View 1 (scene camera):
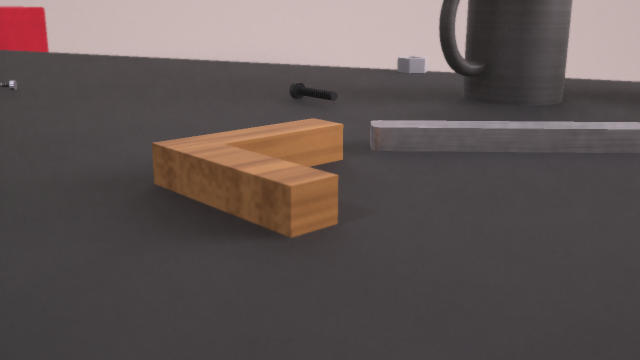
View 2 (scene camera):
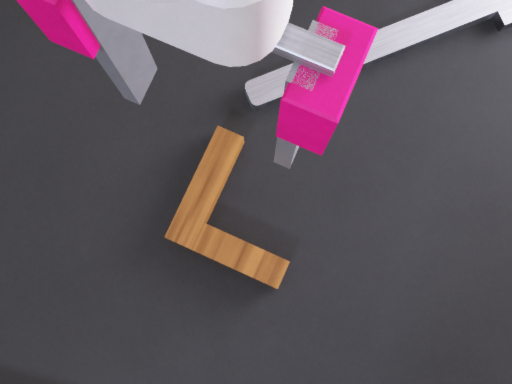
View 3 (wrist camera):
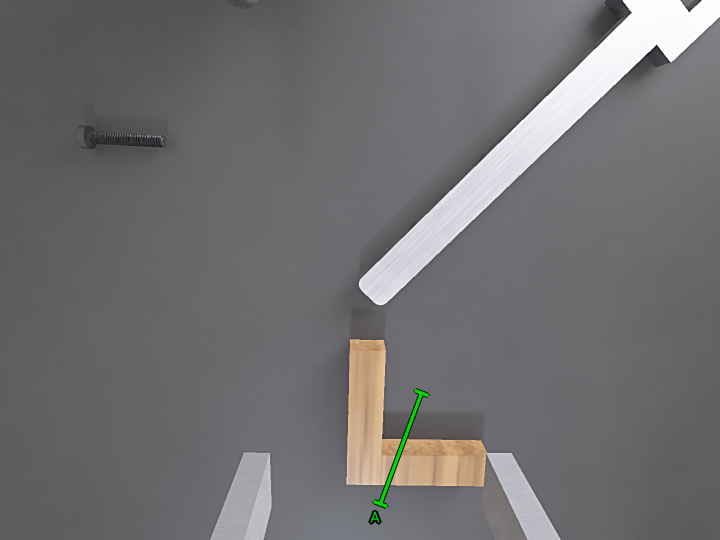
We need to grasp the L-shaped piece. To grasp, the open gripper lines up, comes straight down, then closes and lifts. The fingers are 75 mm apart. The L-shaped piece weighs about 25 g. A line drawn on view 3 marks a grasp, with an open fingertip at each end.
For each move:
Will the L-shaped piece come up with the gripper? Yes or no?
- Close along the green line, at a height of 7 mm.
Yes
